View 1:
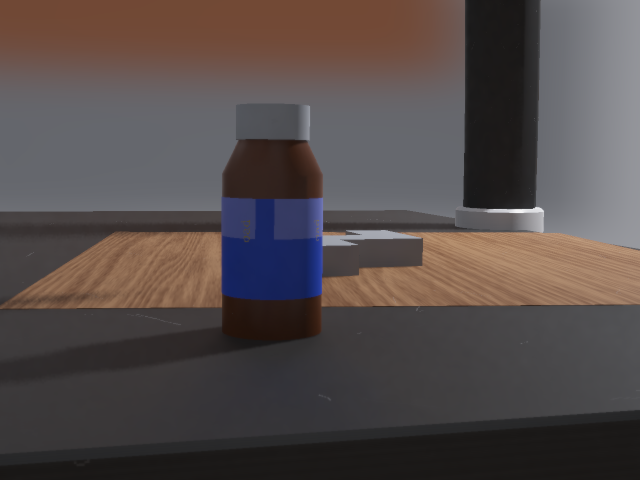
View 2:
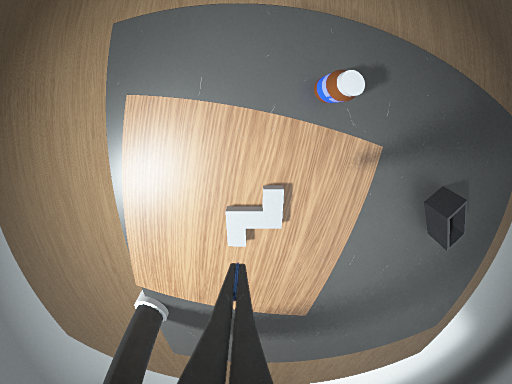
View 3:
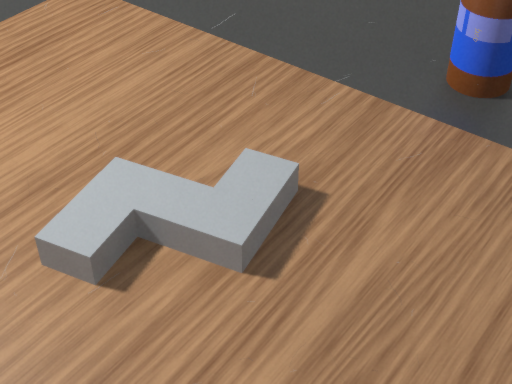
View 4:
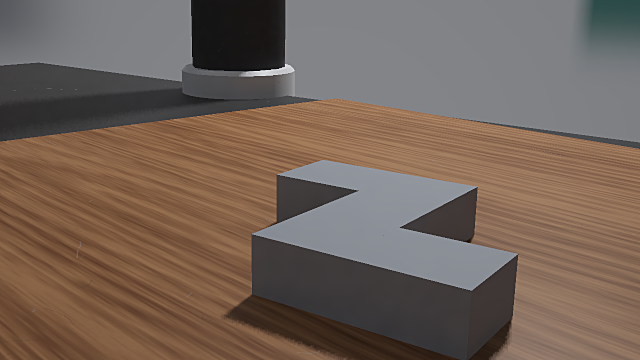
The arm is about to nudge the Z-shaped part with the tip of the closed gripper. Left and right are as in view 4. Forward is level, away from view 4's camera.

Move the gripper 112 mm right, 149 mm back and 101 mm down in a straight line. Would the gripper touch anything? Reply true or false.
false
